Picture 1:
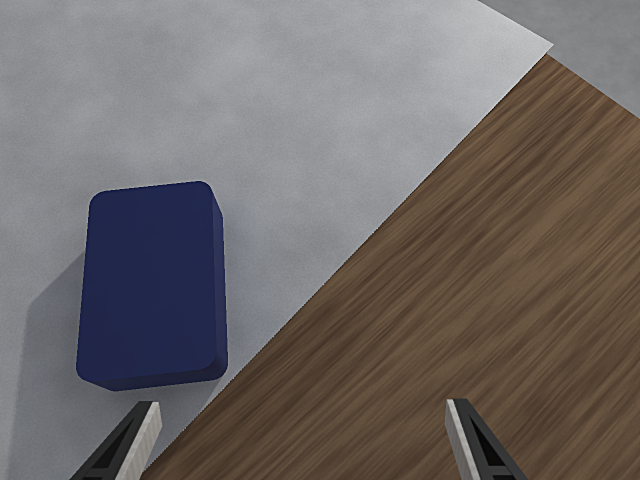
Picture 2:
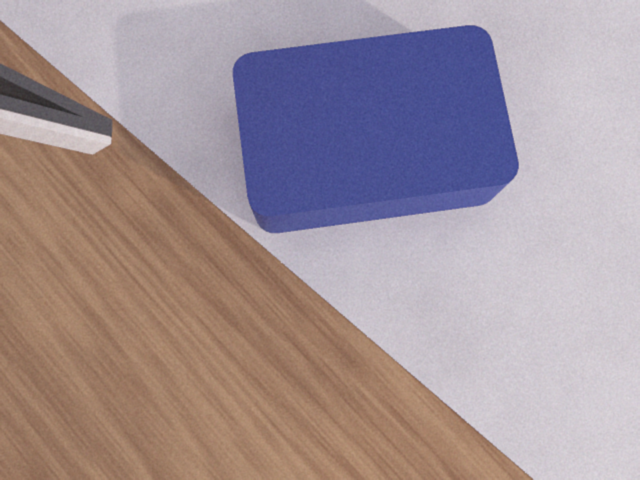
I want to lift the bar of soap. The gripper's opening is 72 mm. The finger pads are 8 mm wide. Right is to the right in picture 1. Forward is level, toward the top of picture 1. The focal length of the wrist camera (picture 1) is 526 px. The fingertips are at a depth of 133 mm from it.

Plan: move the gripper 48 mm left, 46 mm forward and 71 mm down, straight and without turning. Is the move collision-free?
No.

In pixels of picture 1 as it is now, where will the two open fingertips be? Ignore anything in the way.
(110, 316) and (284, 314)

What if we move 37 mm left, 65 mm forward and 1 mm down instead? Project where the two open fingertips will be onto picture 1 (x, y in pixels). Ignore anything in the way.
(67, 194) and (300, 191)

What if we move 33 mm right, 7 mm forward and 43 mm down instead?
(301, 405) and (518, 404)
